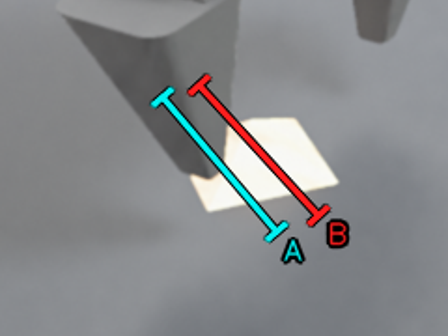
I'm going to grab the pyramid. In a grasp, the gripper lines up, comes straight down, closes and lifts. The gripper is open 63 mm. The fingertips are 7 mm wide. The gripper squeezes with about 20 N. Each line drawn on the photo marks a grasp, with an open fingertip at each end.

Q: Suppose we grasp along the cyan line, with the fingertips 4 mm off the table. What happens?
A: It slips out as the fingers close.
